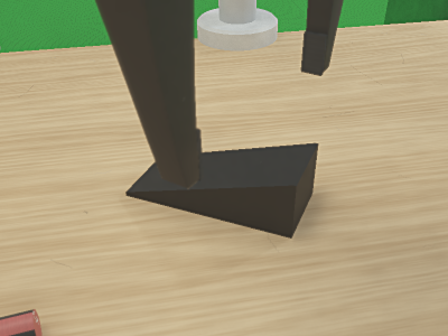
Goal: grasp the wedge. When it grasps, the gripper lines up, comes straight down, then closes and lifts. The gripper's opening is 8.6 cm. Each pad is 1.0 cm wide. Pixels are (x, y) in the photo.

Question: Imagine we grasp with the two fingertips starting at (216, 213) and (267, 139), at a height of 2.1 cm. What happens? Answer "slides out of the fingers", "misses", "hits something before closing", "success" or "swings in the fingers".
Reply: success
